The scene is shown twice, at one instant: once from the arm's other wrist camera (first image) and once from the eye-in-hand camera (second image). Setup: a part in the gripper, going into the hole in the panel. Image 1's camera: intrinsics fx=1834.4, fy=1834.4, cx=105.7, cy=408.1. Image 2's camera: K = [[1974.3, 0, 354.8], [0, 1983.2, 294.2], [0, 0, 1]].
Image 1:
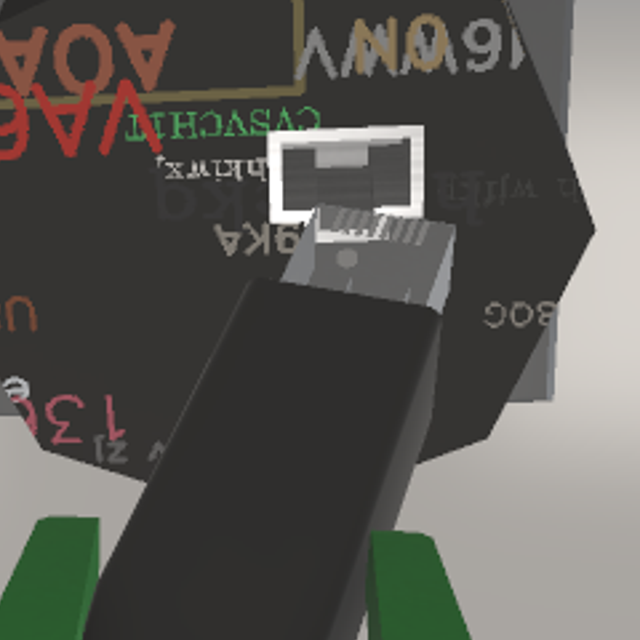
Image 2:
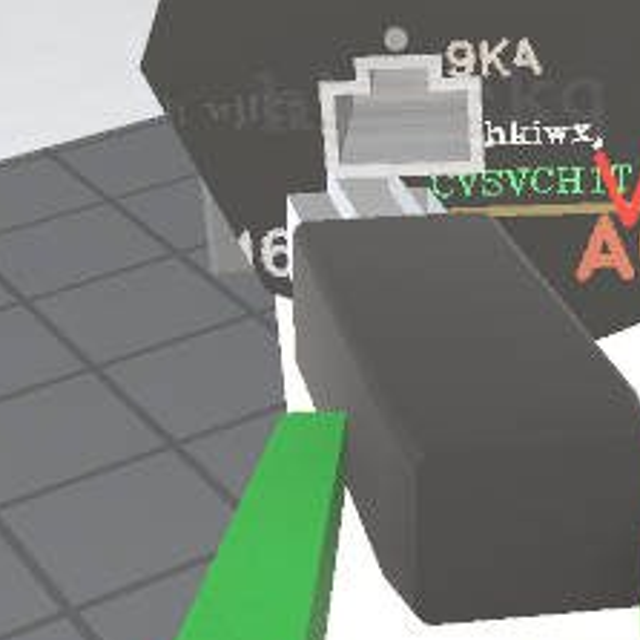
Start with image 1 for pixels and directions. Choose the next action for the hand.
Tilt the part's back end 16 degrees to the right and 6 degrees nearer to the camera, pivoting on its tip. Twist it 4 degrees anticlockwise, as seen from its back end. Shift the part 3 mm to the left and 1 mm further from the camera. Then push it straight in.
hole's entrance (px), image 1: (345, 174)
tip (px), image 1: (383, 245)
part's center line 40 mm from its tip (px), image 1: (253, 559)
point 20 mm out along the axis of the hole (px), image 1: (353, 270)
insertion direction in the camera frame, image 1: [0.08, -0.51, 0.86]
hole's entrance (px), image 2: (402, 128)
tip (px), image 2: (357, 228)
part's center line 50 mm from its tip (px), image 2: (509, 484)
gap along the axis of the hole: 18 mm
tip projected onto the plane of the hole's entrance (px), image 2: (374, 141)
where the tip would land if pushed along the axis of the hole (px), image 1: (374, 161)

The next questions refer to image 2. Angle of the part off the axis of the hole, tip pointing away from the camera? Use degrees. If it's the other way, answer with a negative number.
11

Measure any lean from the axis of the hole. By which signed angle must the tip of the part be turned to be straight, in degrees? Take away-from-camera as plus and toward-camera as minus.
-11°
